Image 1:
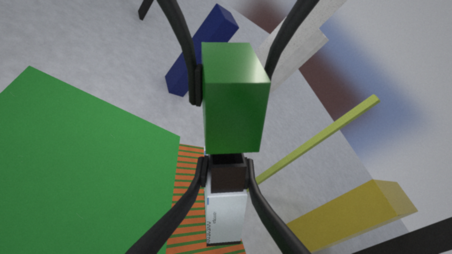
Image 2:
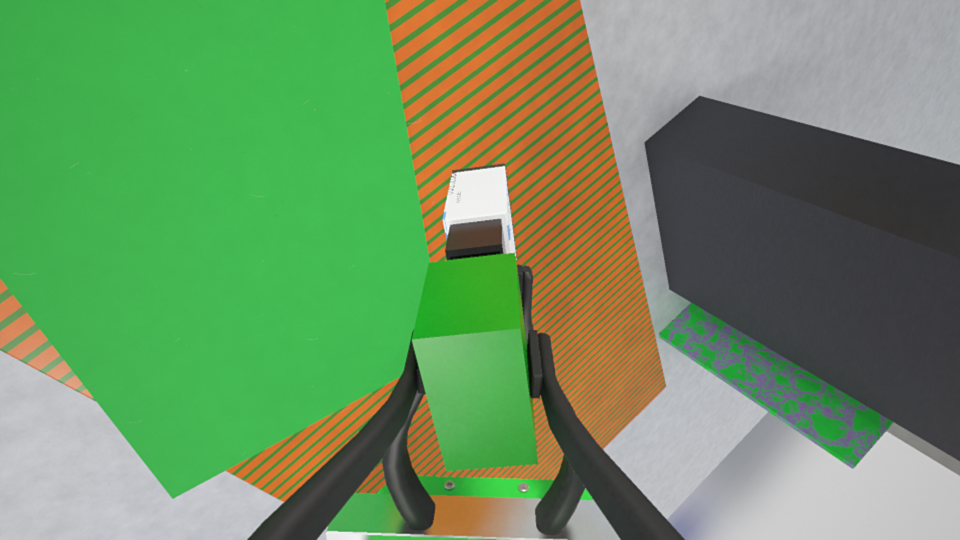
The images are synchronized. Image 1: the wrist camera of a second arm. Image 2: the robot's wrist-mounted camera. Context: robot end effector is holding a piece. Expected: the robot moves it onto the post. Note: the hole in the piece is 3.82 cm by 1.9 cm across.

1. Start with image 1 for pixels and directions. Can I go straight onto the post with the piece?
Yes. It's lined up and straight, so slide it straight on.
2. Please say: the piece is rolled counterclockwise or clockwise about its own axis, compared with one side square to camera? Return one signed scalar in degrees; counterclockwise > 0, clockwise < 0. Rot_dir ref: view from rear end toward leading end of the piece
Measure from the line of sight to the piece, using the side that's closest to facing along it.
8.6
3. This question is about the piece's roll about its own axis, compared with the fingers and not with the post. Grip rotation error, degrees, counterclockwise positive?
+10.0°
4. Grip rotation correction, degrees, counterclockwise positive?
-10.0°
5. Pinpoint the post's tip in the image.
(225, 142)
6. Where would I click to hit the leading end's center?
(227, 124)
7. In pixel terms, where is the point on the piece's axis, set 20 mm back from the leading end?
(229, 89)
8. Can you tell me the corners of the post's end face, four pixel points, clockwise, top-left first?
(207, 123), (236, 122), (246, 166), (211, 168)
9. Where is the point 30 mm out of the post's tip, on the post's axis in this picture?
(228, 93)
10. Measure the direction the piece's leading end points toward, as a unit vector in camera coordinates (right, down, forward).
[-0.05, 0.80, 0.60]
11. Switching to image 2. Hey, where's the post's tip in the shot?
(482, 298)
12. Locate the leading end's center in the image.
(482, 320)
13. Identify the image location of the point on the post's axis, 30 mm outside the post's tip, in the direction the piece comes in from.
(479, 360)
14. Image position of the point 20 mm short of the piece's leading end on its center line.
(481, 365)
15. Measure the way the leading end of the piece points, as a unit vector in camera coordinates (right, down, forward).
[0.03, -0.50, 0.86]
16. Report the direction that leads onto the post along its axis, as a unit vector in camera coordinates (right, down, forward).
[0.02, -0.49, 0.87]
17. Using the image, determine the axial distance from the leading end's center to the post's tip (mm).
12.0
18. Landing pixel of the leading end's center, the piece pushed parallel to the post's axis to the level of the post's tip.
(483, 298)
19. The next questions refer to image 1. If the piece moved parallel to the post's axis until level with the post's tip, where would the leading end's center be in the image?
(226, 142)
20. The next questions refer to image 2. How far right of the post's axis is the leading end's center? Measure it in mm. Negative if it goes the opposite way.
0.5
